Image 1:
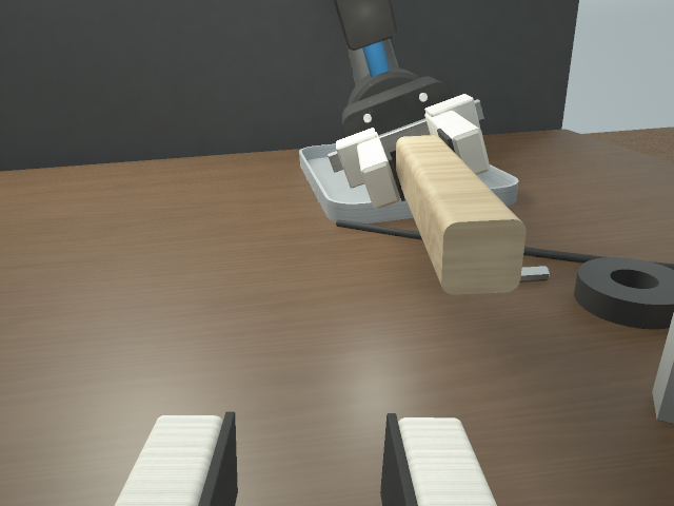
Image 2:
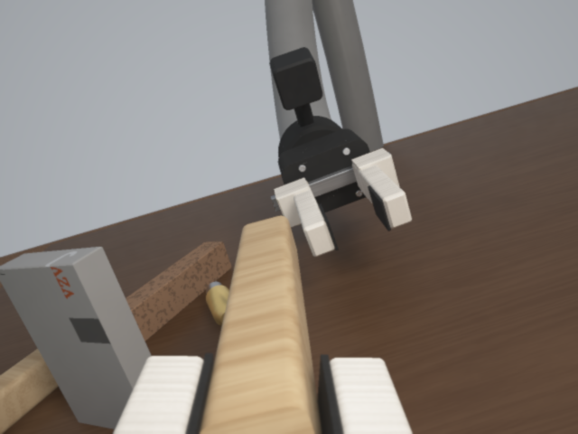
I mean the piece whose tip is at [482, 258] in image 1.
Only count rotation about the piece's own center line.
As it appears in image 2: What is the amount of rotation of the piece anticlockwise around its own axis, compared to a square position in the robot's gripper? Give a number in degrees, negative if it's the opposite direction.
17
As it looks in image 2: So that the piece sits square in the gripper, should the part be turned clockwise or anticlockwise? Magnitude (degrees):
17° clockwise
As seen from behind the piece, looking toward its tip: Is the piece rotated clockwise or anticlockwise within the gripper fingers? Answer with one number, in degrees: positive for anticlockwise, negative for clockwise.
17
